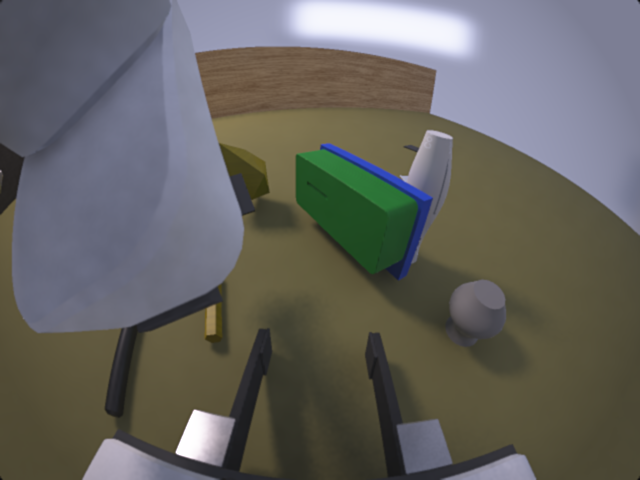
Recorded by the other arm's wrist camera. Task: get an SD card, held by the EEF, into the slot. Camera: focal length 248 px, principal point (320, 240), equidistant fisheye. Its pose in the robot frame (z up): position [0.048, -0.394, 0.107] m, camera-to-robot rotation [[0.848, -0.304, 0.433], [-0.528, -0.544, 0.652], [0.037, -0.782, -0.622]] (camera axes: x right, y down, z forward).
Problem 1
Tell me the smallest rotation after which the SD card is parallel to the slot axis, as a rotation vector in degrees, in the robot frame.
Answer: [0, 5, 3]
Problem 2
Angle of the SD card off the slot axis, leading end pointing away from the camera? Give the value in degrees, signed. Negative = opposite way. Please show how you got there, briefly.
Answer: If it were straight, the SD card would be seen about 77° from end-on
It's seen about 82° from end-on
Its tail end leans 82 - 77 = 5° away from the camera, so its leading end points towards the camera
Answer: -5
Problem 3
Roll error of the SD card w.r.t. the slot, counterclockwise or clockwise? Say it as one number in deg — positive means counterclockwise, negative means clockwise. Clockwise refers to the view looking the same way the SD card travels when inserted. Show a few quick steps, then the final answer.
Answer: Across its leading end, its midline runs from (241, 174) to (255, 210)
Matched to the slot, that would run from (242, 183) to (254, 201)
So it's rolled about 34° clockwise
Answer: -34
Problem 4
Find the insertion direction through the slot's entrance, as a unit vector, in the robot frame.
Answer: [1.00, 0.00, 0.00]
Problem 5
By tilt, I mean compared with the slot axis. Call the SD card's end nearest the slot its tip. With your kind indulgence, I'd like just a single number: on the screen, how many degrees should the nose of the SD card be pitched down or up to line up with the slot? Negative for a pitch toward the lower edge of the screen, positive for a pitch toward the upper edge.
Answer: -3°
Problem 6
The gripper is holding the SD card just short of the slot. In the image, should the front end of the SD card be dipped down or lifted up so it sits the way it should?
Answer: down
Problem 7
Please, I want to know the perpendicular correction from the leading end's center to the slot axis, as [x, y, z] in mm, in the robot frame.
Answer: [0.0, 0.6, -10.5]
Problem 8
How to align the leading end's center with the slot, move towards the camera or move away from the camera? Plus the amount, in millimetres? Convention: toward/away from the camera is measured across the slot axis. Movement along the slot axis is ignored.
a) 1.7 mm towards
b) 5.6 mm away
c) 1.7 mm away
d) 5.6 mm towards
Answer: b
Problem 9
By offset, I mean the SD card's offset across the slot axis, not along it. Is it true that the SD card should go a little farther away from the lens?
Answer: Yes
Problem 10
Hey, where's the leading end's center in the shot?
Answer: (247, 191)
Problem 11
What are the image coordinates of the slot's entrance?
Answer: (316, 190)
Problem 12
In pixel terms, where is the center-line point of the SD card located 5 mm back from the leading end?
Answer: (239, 194)
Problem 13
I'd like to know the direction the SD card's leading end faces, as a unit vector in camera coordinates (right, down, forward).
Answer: [0.87, -0.34, 0.34]
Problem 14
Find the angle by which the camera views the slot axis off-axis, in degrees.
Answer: 62
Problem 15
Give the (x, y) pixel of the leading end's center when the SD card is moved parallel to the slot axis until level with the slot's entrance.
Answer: (317, 175)
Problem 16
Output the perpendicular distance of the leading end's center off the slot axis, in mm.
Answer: 10.5
